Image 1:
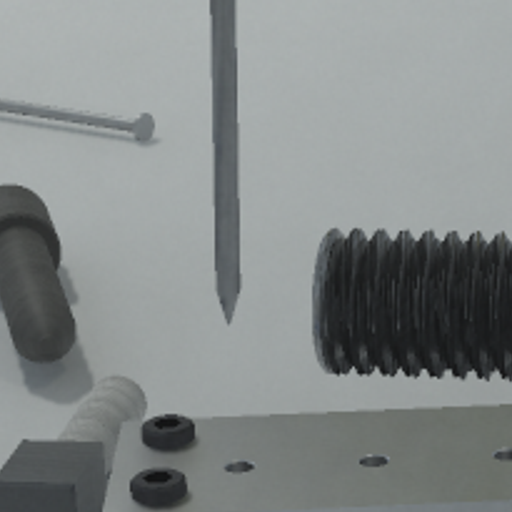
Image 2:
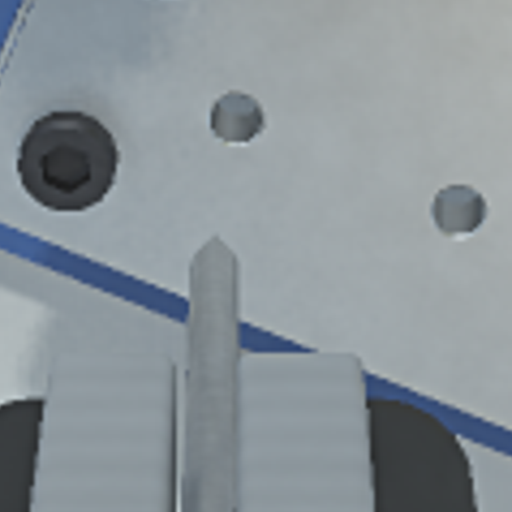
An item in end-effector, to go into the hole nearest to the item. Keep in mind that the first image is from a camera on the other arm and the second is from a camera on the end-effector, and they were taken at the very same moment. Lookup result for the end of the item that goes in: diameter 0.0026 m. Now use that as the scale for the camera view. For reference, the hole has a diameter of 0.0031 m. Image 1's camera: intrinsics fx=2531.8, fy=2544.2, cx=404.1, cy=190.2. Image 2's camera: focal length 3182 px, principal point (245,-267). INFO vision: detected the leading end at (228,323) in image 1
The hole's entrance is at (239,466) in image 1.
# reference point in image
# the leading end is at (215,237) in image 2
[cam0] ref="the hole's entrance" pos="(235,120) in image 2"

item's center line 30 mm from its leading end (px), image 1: (223,39)
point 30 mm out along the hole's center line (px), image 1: (222,194)
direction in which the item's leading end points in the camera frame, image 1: [0.00, 0.96, 0.28]
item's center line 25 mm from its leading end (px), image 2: (210,457)
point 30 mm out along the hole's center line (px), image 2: (207,345)
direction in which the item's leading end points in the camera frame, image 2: [0.00, -0.25, 0.97]
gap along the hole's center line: 16.1 mm
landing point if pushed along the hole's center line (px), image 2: (230,125)
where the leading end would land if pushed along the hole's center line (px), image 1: (237,468)
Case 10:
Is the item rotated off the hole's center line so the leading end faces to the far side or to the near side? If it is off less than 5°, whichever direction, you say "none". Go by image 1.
none
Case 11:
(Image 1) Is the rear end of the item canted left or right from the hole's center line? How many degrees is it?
right, 2°
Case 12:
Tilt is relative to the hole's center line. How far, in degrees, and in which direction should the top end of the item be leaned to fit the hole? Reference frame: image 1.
2° to the left
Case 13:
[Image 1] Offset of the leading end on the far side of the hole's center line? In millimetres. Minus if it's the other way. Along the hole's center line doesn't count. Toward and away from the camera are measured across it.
-0.4
